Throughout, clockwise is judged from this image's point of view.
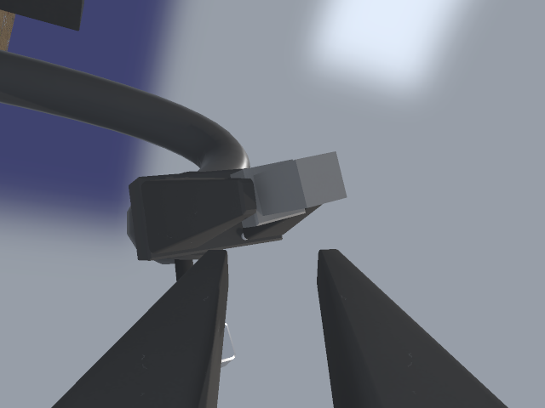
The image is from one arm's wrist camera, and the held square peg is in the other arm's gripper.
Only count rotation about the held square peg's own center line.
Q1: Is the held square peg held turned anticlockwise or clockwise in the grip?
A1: anticlockwise
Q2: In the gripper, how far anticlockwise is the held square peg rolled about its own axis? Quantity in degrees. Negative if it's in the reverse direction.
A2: 6.4
